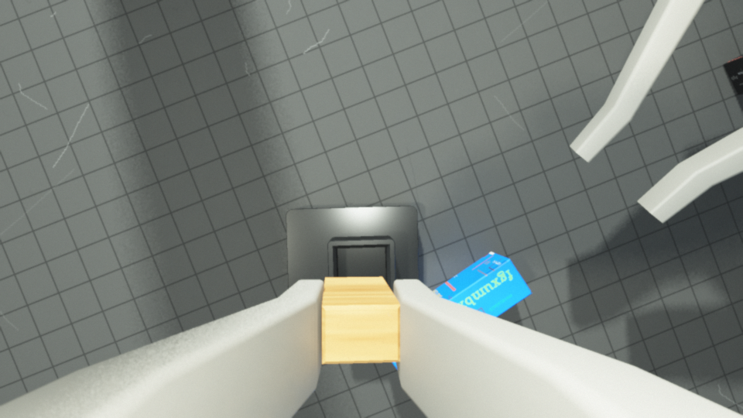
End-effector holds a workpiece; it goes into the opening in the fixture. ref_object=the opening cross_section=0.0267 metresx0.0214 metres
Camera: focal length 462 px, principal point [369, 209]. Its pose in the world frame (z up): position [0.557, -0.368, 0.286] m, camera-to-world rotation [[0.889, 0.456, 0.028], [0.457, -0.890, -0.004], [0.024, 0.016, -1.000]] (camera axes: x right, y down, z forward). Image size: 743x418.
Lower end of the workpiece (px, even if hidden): [353, 297]
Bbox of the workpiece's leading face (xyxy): [327, 279, 379, 316]
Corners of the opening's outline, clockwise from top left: [336, 249], [386, 247], [387, 287], [337, 289]
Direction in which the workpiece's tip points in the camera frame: [-0.08, -0.01, 1.00]
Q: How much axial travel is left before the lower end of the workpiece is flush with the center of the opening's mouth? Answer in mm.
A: Can't tell exactly when looking along the axis: about 60 to 85 mm. A look from the side would settle it.
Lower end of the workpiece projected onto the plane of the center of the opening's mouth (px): [355, 265]
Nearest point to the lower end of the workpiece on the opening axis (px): [363, 301]
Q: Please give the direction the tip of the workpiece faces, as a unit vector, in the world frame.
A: [-0.05, -0.03, -1.00]
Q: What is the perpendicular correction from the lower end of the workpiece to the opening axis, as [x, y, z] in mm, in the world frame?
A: [3.7, 0.2, 0.0]
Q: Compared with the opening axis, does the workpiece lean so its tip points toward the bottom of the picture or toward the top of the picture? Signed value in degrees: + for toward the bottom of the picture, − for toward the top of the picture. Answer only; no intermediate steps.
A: 0
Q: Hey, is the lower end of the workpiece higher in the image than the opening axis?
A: Yes
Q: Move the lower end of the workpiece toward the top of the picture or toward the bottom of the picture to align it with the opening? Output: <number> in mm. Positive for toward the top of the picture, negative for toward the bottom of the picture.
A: -1.5
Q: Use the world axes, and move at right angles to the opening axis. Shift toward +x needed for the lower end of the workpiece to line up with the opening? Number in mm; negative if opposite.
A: 3.7
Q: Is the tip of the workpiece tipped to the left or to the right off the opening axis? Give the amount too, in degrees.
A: Left, 3°
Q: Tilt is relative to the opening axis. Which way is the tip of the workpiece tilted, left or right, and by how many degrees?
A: Left, 3 degrees
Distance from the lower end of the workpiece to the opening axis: 3.7 mm
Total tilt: 3°
